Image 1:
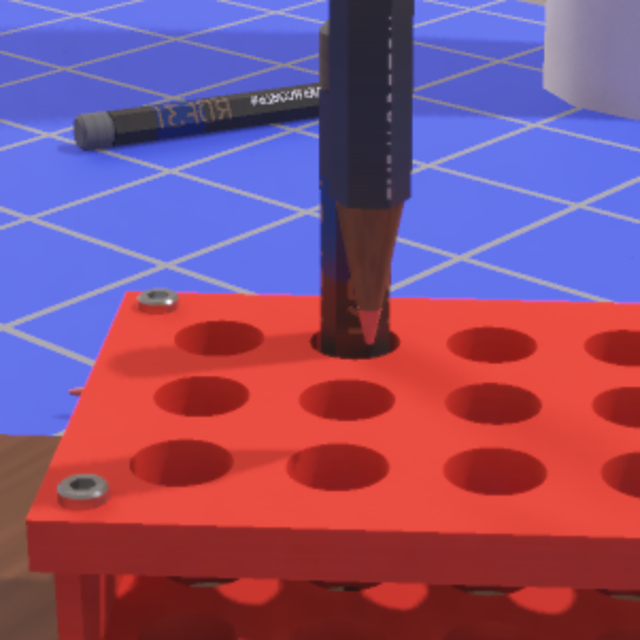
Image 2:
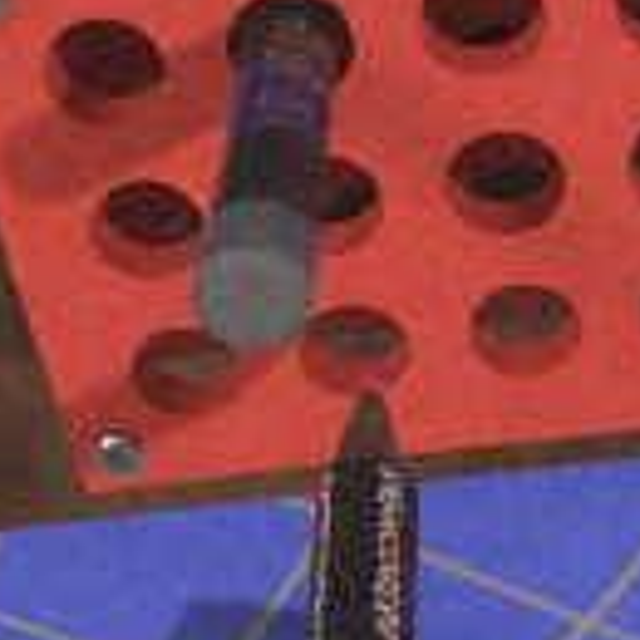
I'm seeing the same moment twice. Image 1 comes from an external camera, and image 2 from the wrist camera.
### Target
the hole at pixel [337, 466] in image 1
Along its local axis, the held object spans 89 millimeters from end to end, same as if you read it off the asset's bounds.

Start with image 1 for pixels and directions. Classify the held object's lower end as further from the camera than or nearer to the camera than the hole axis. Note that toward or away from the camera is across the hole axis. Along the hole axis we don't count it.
Further
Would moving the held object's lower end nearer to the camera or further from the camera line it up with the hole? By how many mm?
Nearer, 6.4 mm
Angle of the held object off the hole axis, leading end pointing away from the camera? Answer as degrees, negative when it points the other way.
0
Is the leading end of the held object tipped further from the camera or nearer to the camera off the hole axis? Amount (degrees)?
0 deg
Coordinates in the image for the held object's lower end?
(369, 342)
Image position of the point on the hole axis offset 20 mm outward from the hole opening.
(337, 310)
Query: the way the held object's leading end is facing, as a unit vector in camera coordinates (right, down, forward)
[0.00, 0.93, 0.37]
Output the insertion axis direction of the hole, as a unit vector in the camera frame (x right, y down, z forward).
[0.00, 0.93, 0.37]
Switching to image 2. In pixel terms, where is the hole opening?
(353, 351)
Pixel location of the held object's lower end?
(371, 373)
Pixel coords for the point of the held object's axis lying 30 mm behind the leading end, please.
(363, 580)
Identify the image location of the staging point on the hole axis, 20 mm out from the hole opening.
(347, 470)
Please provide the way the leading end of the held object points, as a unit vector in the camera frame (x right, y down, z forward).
[-0.03, -0.70, 0.71]
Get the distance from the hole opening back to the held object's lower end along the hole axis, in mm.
13.2 mm
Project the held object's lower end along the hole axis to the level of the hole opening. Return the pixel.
(374, 297)
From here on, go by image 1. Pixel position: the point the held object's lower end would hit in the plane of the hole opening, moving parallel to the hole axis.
(368, 442)
